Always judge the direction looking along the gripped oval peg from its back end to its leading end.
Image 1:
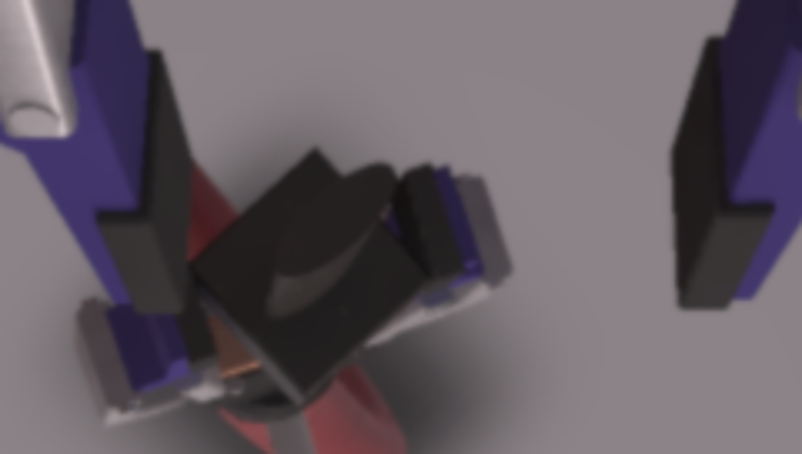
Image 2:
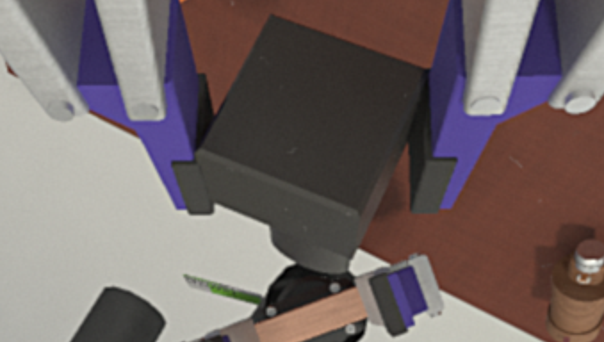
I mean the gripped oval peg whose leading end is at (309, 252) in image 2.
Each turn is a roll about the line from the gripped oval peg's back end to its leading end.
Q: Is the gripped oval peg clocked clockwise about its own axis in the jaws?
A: yes
